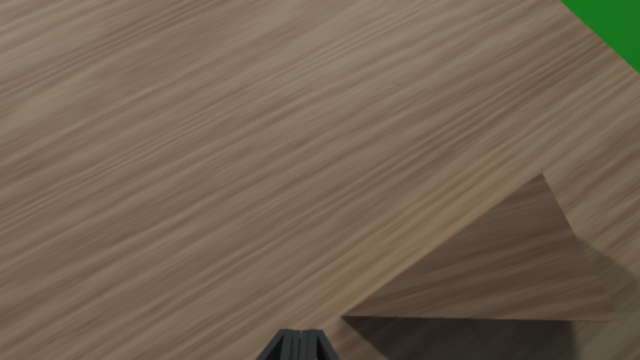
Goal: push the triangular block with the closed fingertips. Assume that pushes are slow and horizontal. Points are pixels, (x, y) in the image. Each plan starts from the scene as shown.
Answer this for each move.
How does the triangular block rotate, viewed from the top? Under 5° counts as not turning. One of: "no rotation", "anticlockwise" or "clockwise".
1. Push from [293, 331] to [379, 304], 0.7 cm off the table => no rotation
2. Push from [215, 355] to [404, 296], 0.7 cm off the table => no rotation
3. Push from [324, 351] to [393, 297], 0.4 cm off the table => clockwise
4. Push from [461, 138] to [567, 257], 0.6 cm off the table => clockwise
